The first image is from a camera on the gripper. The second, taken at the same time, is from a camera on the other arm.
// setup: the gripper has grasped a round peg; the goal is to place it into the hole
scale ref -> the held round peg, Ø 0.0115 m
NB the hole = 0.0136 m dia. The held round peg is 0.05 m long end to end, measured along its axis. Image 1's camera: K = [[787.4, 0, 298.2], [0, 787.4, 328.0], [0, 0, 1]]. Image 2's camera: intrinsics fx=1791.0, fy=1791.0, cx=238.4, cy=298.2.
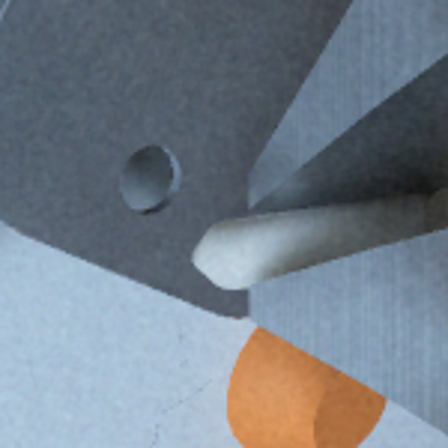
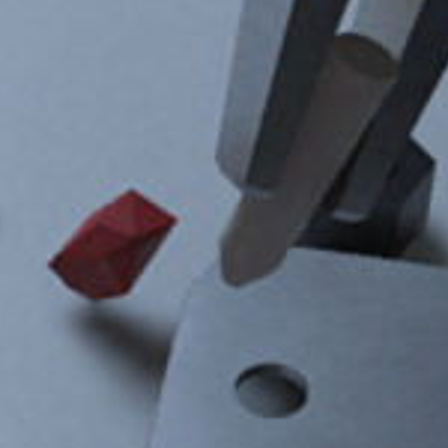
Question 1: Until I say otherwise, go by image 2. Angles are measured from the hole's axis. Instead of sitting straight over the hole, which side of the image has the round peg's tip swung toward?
Left

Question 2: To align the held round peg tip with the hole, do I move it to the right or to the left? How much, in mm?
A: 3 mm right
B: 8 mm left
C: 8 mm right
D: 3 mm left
C

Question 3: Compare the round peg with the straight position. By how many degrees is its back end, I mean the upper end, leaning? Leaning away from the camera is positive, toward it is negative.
+4°

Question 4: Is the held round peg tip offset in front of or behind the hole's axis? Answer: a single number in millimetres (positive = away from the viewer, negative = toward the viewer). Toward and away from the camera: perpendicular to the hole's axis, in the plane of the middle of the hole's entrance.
2

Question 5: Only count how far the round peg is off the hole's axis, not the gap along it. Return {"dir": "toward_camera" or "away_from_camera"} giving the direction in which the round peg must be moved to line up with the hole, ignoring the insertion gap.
{"dir": "toward_camera"}
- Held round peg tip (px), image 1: (202, 257)
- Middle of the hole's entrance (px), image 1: (151, 180)
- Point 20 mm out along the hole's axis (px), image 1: (212, 208)
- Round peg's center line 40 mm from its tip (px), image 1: (387, 239)
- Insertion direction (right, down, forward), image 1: [-0.66, -0.37, 0.65]
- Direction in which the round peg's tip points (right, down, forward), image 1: [-0.72, 0.00, 0.69]
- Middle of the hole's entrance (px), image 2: (271, 390)
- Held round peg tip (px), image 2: (232, 278)
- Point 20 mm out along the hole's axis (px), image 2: (278, 311)
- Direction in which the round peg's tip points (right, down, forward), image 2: [-0.41, 0.68, 0.61]
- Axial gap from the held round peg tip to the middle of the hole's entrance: 25 mm
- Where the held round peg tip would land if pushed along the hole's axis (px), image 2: (226, 378)
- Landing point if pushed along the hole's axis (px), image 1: (127, 216)

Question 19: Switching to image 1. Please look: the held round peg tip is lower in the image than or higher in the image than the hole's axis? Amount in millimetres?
Lower, 8 mm

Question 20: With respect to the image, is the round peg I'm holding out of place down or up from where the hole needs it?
down
